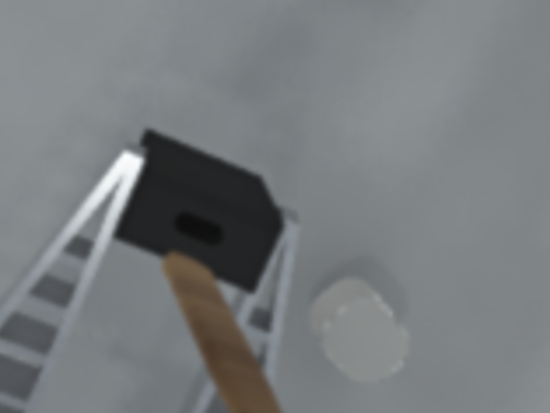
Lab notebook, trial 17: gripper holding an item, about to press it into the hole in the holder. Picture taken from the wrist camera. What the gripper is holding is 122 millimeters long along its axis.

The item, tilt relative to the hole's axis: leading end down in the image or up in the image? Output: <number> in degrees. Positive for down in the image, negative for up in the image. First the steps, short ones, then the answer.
Leading end at (182, 261)
30 mm back along its center line: (221, 342)
If it were straight, that would be at (186, 311)
The difference has a component of 33.5 px down in the image
At about 6.3 px/mm, that's 33.5 / 6.3 = 5.3 mm
Its tail end leans asin(5.3 / 30) = 10° that way, so its leading end points up in the image
So: -10

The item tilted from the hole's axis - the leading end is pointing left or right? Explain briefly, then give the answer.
Leading end at (182, 261)
30 mm back along its center line: (221, 342)
If it were straight, that would be at (186, 311)
The difference has a component of 35.5 px right
At about 6.62 px/mm, that's 35.5 / 6.62 = 5.4 mm
Its tail end leans asin(5.4 / 30) = 10° that way, so its leading end points left
So: left

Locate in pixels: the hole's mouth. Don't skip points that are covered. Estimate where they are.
(199, 229)

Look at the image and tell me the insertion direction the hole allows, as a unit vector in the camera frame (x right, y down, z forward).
[-0.09, -0.24, 0.97]

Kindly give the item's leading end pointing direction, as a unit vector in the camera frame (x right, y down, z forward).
[-0.27, -0.40, 0.88]

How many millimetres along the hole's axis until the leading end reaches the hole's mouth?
Can't tell exactly when looking along the axis: roughly 16 to 40 mm. A side view would help.

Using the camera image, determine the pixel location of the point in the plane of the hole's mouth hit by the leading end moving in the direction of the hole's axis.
(179, 224)

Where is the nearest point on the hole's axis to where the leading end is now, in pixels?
(205, 266)

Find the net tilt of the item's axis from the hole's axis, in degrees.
15°
